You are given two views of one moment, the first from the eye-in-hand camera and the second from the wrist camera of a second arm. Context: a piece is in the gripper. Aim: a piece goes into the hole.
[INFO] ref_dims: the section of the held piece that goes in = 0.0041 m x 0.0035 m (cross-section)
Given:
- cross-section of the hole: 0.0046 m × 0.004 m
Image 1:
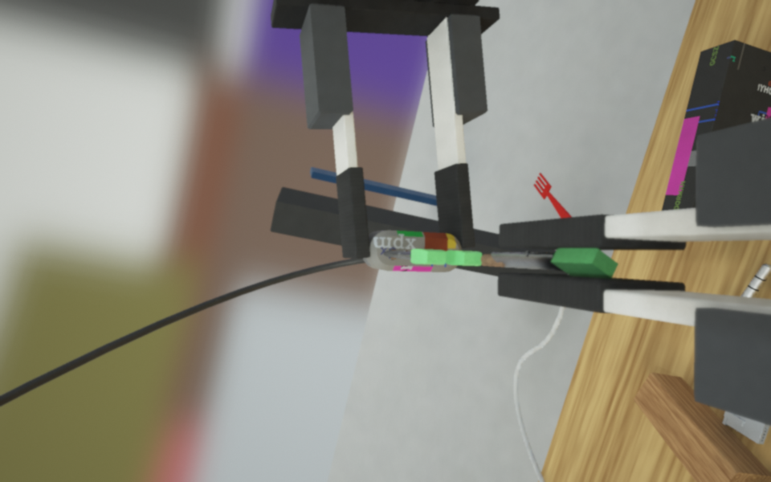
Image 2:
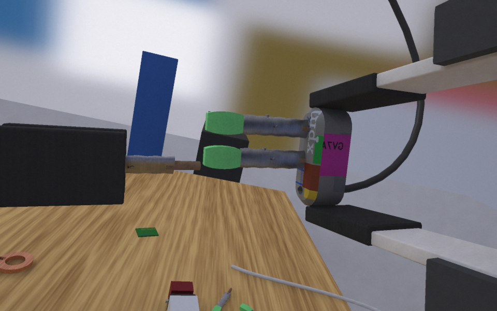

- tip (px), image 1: [484, 259]
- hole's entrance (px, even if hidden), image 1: [451, 256]
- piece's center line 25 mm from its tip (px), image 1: [528, 260]
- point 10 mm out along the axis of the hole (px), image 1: [461, 256]
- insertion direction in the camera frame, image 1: [-0.31, 0.01, 0.95]
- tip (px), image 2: [199, 165]
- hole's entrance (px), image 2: [300, 190]
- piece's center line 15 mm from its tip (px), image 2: [160, 165]
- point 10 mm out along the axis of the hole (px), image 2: [280, 190]
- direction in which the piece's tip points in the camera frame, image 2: [0.94, 0.03, 0.35]
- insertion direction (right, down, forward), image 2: [0.94, 0.04, 0.33]
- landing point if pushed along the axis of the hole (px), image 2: [302, 168]
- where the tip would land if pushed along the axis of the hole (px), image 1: [430, 255]
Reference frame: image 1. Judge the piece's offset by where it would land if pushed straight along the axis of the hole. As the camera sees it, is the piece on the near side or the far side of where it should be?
the near side
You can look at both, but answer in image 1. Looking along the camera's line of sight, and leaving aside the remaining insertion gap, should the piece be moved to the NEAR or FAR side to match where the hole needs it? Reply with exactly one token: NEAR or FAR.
FAR
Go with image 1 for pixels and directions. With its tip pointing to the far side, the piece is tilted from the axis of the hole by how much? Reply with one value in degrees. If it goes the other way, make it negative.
0
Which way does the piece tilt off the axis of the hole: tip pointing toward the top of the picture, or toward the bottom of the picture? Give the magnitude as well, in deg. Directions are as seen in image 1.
1° down
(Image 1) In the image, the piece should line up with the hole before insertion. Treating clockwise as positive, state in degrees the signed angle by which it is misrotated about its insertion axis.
+29°
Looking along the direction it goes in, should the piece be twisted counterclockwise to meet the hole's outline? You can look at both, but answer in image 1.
Yes.
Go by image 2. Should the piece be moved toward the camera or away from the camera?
away from the camera
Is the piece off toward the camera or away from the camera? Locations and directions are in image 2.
toward the camera
